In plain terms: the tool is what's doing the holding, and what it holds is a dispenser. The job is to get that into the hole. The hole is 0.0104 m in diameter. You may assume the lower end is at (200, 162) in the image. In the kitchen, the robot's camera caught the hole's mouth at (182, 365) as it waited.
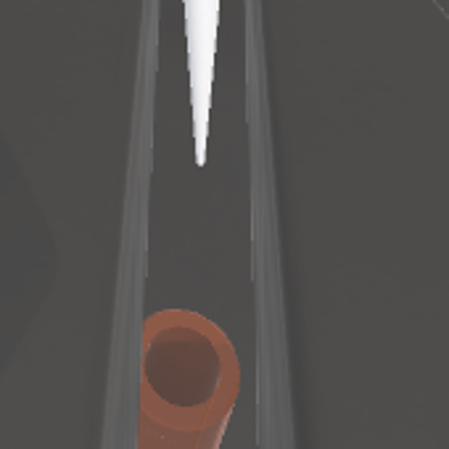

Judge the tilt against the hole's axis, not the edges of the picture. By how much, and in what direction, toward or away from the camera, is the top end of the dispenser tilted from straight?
4° toward the camera
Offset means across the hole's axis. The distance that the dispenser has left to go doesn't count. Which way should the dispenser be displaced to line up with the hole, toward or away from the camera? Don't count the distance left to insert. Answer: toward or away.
toward
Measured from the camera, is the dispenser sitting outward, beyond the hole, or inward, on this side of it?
Outward
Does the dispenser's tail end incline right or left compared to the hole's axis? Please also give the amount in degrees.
left, 12 deg
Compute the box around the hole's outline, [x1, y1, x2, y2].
[144, 326, 220, 406]
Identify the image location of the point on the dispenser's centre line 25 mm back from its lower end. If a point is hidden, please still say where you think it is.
(201, 19)
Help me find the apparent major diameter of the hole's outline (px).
83 px
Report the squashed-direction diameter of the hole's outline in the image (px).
73 px
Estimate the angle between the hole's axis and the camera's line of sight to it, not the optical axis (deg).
36 deg
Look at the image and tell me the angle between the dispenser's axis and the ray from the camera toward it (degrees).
42 deg
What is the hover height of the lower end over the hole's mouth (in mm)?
18.0 mm
